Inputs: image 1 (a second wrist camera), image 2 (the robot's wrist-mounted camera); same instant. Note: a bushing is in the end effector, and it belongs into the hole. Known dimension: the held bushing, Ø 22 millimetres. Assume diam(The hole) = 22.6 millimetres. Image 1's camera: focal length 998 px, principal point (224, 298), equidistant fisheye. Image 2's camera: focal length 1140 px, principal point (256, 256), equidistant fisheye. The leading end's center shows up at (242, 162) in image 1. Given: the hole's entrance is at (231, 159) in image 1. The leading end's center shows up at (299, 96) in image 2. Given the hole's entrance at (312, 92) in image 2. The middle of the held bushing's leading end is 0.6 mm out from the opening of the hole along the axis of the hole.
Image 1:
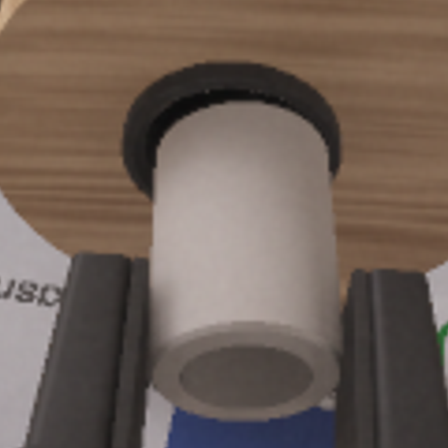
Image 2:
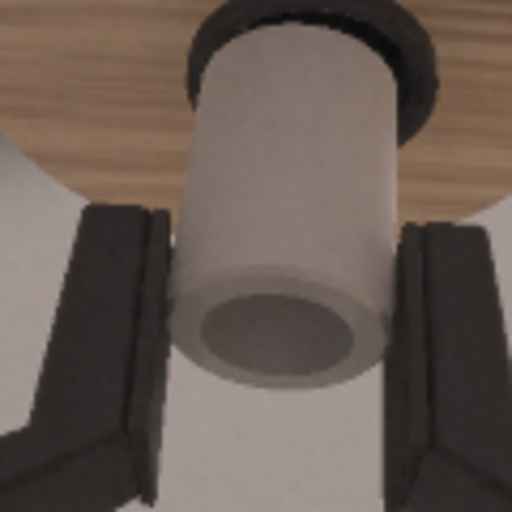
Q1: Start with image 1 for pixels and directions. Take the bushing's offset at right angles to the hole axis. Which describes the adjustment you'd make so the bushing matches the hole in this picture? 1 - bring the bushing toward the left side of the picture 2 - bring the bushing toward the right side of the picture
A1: 1
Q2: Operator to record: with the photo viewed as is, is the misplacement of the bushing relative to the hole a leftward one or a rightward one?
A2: Rightward
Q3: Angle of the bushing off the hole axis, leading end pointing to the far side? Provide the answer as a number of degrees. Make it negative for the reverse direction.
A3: -1
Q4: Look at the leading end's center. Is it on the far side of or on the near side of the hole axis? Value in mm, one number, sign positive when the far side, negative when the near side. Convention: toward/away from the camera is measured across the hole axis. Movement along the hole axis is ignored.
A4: -0.1
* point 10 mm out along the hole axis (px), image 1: (229, 219)
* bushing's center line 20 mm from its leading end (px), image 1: (244, 292)
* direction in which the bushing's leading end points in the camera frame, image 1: [0.00, -0.84, 0.55]
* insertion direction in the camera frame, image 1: [0.03, -0.83, 0.56]
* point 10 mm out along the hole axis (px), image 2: (309, 161)
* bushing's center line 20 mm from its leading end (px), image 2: (285, 240)
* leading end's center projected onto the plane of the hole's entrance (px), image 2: (299, 92)
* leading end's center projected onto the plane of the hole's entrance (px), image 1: (242, 159)
